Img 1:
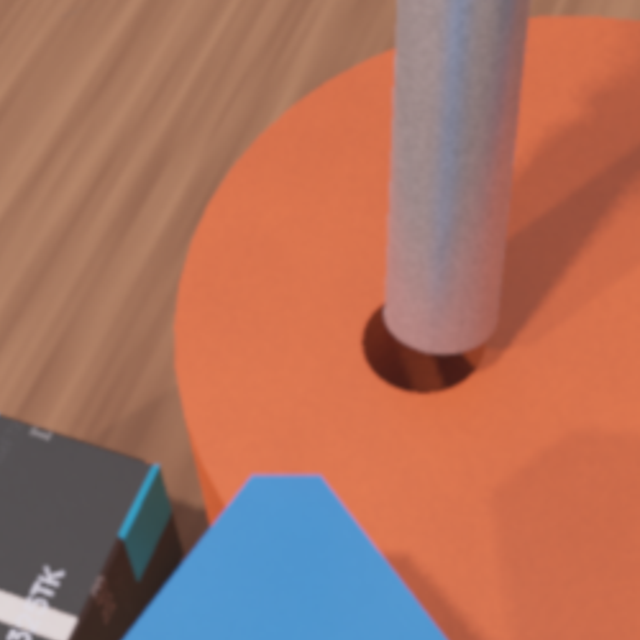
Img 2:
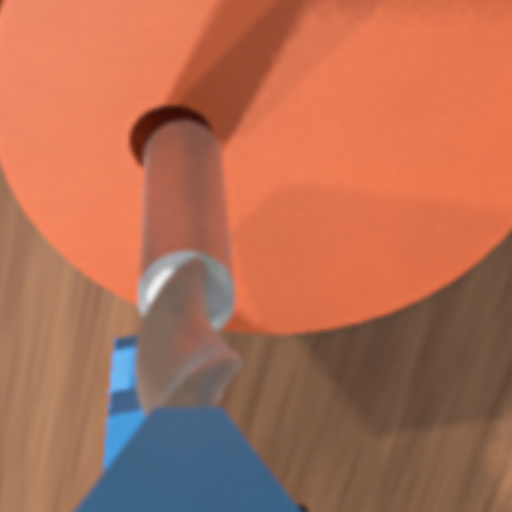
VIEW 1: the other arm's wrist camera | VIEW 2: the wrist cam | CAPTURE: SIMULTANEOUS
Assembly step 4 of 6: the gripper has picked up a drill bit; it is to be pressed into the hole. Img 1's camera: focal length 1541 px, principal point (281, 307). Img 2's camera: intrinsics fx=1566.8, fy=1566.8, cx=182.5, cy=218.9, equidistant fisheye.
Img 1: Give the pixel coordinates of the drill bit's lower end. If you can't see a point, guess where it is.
(440, 323)
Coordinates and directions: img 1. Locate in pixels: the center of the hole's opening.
(423, 341)
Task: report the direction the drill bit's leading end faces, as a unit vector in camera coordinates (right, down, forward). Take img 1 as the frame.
[0.01, 0.75, 0.66]
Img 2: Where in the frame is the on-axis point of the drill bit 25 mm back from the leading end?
(184, 212)
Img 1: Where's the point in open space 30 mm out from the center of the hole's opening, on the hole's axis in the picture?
(424, 167)
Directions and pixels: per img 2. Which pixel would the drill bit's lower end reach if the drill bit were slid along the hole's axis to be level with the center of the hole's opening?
(183, 142)
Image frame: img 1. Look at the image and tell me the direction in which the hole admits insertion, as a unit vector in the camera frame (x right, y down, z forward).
[0.07, 0.58, 0.81]
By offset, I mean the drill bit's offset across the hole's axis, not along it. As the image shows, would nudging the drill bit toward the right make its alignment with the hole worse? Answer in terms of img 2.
Yes
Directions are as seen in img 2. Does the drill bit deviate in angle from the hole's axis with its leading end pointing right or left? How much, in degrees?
0°
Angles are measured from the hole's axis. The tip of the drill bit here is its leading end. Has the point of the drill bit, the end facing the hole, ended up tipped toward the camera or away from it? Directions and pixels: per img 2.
Away from it
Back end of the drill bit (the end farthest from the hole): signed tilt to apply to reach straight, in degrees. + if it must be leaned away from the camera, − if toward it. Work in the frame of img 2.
14°
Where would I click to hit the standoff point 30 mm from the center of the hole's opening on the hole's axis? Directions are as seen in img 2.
(170, 252)
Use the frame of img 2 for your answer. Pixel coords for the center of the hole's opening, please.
(171, 141)
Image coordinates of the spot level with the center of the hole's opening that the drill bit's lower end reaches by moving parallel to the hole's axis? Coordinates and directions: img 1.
(439, 344)
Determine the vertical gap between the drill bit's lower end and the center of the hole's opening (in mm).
4.1
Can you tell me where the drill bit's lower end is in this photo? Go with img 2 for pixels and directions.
(183, 156)
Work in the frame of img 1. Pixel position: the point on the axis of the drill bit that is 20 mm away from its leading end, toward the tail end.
(450, 176)
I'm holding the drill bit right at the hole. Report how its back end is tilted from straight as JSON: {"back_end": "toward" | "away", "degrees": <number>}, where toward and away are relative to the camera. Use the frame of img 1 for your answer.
{"back_end": "away", "degrees": 14}
